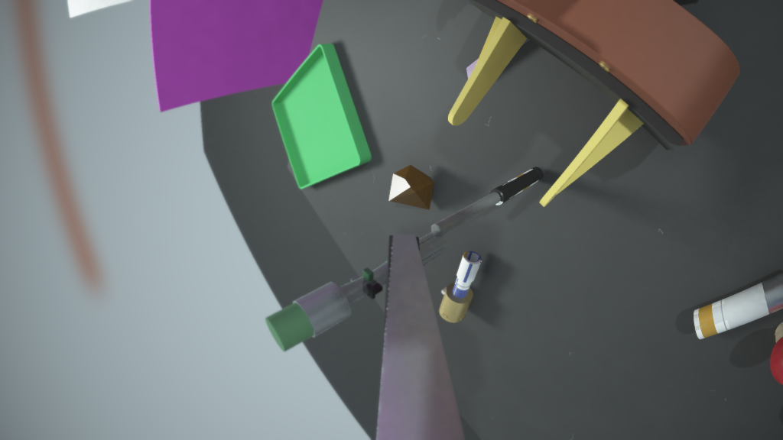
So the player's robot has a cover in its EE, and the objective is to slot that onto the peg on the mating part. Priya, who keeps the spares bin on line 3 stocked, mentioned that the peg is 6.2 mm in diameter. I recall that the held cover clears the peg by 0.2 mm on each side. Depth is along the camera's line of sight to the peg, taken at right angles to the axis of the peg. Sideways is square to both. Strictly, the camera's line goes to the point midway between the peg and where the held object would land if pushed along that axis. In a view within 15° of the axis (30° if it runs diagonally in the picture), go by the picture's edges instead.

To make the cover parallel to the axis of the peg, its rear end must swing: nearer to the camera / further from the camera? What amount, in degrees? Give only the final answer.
nearer, 0.6°
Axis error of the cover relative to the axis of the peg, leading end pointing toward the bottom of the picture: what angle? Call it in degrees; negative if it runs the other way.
-0.4
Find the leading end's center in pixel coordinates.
(438, 241)
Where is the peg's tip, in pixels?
(435, 231)
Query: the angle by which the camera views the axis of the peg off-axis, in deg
49.2°
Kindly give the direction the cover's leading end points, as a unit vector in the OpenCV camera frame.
[0.74, -0.35, 0.57]
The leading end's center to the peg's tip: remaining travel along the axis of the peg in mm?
0.8 mm
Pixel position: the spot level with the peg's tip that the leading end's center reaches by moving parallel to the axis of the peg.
(440, 241)
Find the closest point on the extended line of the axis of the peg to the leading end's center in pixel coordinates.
(434, 231)
